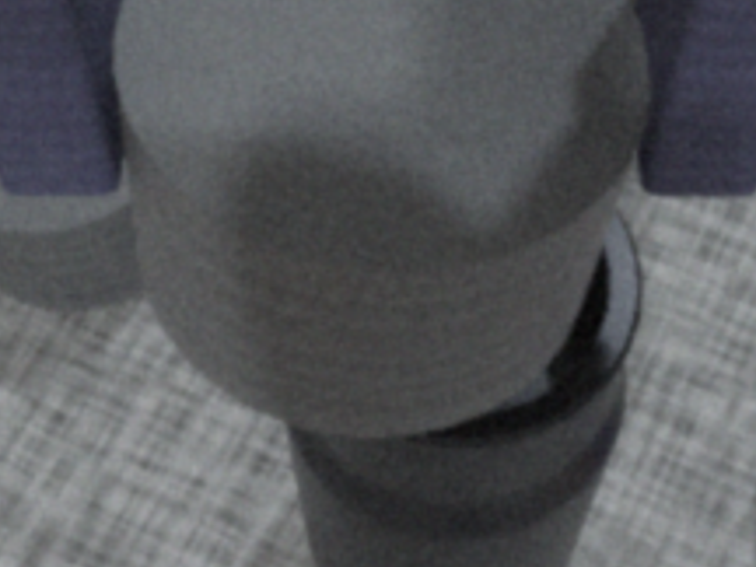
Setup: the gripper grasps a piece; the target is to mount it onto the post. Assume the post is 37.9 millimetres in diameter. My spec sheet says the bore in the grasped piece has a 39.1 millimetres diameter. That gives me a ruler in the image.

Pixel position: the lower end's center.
(364, 242)
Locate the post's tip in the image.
(461, 276)
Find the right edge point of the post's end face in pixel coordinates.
(636, 279)
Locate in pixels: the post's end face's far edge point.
(462, 130)
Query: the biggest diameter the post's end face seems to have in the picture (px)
349 px
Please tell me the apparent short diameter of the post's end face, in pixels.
306 px
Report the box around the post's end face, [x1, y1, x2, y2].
[287, 131, 636, 436]
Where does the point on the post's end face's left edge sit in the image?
(287, 274)
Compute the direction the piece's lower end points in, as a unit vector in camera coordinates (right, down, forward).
[-0.07, 0.47, 0.88]
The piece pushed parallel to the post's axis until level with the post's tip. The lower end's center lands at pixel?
(366, 301)
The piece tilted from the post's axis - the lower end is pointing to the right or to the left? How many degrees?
left, 5°
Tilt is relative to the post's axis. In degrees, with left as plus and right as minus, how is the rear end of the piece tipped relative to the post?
-5°
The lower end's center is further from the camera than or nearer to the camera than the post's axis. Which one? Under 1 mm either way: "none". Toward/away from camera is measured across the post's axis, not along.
nearer
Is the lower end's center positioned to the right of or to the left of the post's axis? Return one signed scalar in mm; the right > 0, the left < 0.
-9.7
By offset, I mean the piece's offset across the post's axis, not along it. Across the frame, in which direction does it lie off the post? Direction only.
left
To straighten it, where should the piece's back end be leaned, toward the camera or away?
It should be leaned toward the camera.
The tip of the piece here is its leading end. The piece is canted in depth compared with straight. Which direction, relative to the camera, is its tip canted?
Toward the camera
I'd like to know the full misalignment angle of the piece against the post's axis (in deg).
8°
